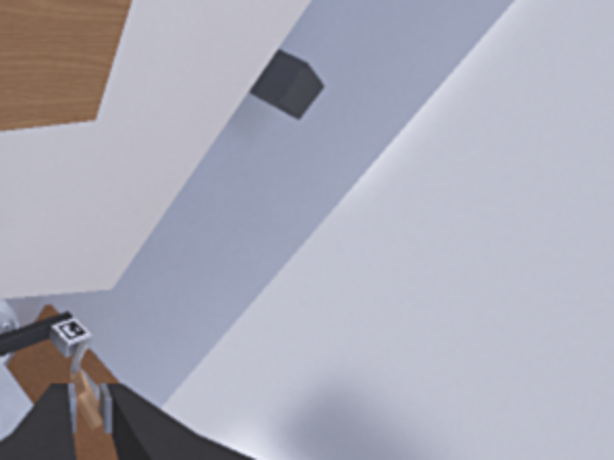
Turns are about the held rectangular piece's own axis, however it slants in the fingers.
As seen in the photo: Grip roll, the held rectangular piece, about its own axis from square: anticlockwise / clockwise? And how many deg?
Anticlockwise, 30°
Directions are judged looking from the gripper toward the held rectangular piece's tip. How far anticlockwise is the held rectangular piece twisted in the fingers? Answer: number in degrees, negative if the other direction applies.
+30
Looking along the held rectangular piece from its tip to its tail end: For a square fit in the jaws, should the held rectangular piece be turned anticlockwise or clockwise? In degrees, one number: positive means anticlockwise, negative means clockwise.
+30
